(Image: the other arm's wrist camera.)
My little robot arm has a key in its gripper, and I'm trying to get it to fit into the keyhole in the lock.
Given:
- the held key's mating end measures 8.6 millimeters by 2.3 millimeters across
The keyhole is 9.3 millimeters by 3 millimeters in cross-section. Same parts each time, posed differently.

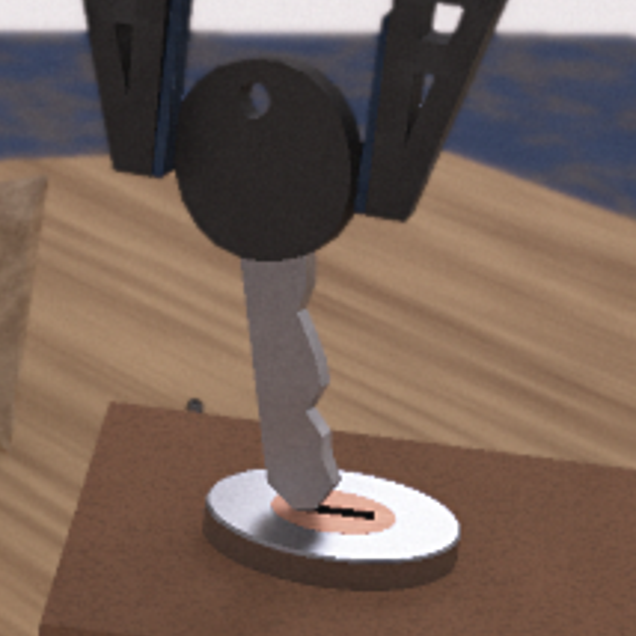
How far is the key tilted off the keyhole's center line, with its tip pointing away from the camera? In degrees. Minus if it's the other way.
-5
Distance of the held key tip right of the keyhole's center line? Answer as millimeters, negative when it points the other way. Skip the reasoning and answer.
-3.0
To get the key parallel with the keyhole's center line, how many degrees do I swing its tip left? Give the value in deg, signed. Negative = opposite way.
14
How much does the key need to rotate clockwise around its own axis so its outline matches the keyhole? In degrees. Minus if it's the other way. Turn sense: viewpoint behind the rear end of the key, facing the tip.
-27
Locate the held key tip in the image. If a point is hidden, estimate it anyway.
(307, 506)

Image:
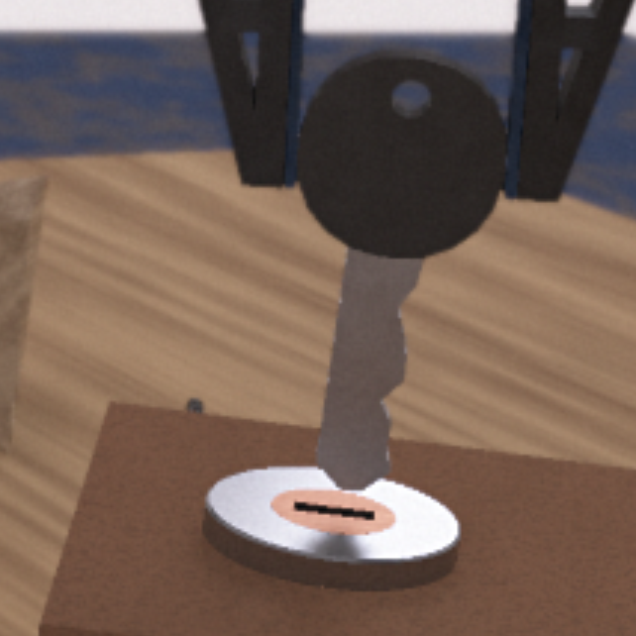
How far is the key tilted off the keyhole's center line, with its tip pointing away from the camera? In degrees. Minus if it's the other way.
7
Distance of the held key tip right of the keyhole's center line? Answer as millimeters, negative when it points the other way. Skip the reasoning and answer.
1.4
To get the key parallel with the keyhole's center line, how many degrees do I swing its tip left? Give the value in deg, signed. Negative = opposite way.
-1
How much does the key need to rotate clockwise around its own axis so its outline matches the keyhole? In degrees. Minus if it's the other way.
0
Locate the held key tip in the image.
(349, 486)
